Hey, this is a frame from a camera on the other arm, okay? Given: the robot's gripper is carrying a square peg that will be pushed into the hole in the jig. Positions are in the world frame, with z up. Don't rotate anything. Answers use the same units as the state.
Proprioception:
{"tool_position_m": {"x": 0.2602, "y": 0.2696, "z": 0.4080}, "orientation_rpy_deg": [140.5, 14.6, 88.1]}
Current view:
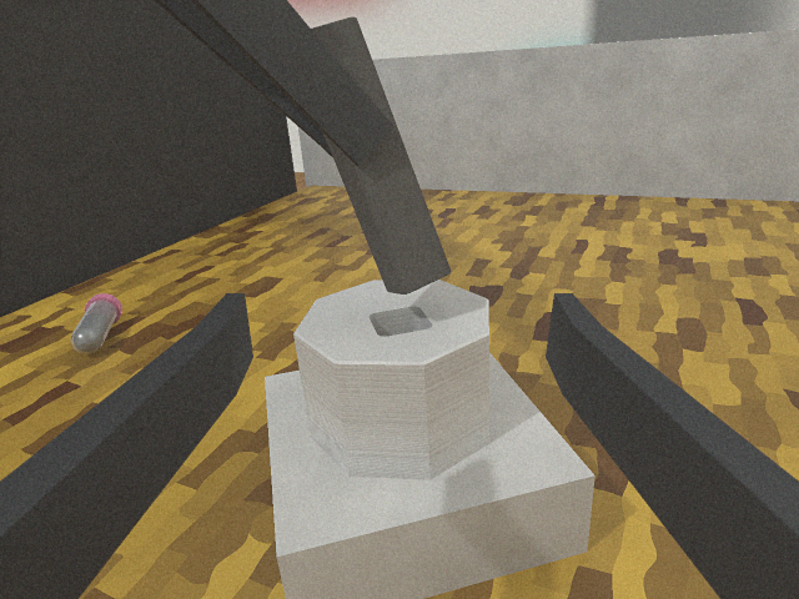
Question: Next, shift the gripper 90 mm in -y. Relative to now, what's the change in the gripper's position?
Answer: {"x": 0.0000, "y": -0.0900, "z": 0.0000}

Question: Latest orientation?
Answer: [140.5, 14.6, 88.1]
